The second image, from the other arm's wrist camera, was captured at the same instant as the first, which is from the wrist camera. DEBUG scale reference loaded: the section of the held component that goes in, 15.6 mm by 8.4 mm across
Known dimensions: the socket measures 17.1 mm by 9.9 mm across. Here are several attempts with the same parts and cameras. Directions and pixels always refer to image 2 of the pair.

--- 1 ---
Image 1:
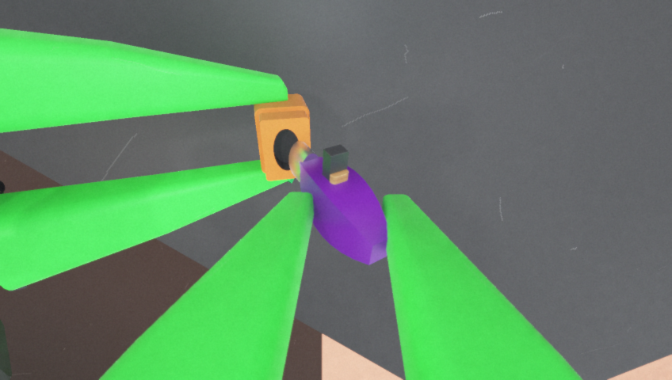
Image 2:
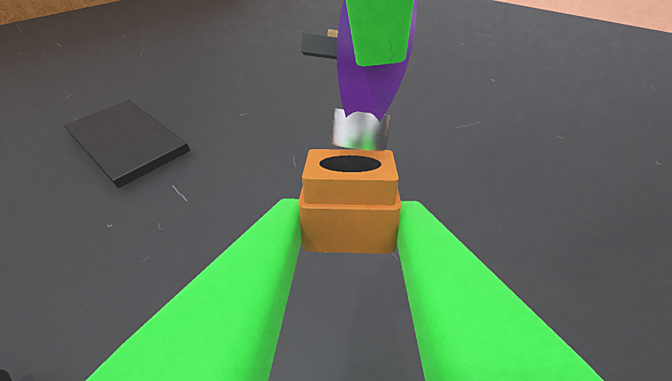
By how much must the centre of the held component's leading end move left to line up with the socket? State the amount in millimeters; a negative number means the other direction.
2.1
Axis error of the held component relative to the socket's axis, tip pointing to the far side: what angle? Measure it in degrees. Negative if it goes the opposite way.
-18
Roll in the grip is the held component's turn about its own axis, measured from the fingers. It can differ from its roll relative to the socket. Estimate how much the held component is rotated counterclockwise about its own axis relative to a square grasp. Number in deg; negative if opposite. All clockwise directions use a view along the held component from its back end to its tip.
-5
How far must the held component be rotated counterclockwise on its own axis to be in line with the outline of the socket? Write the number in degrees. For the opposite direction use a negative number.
0

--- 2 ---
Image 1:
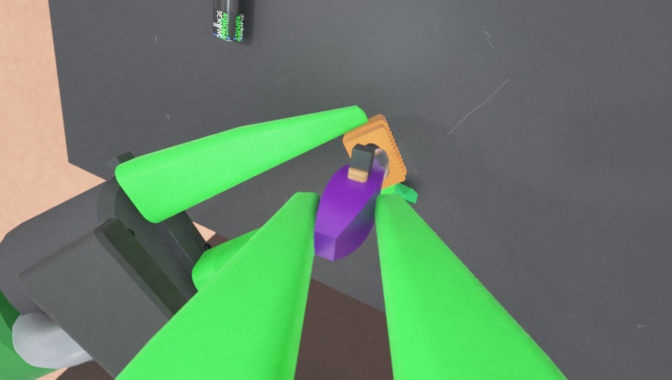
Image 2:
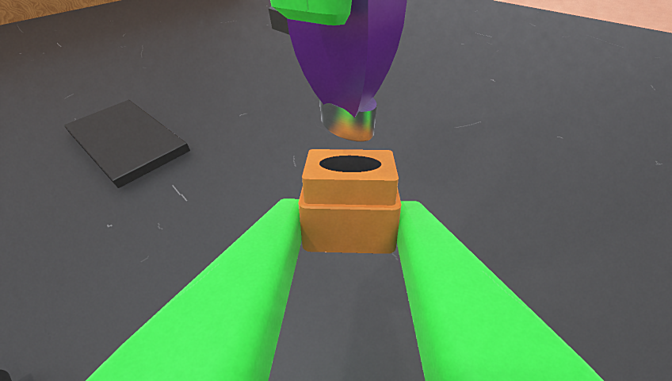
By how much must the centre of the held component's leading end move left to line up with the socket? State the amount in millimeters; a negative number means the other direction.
-1.0
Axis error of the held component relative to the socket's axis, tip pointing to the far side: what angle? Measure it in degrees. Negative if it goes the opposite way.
20
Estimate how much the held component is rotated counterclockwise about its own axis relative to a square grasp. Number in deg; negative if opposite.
-5
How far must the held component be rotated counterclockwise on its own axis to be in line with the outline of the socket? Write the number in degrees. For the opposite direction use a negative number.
33

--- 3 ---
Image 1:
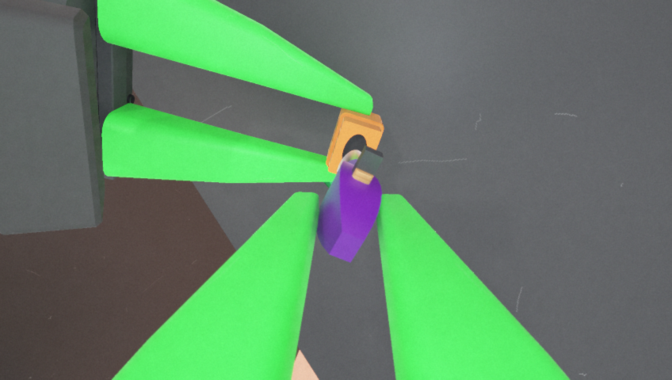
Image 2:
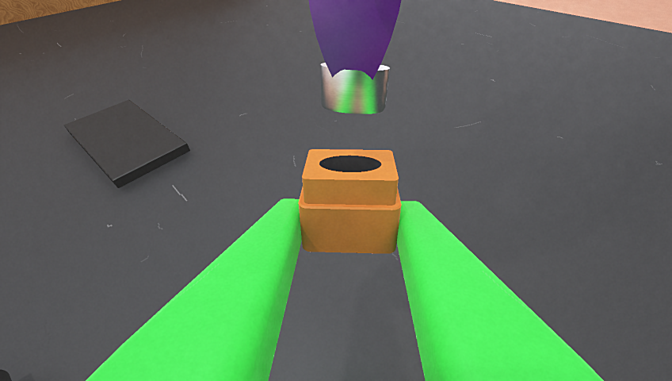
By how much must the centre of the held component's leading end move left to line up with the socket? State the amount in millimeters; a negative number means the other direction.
0.4
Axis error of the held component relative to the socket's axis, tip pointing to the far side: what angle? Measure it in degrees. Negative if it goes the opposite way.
0
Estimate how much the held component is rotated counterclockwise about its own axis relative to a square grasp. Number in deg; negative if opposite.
-24
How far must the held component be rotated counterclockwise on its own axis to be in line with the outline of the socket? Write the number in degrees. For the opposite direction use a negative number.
7
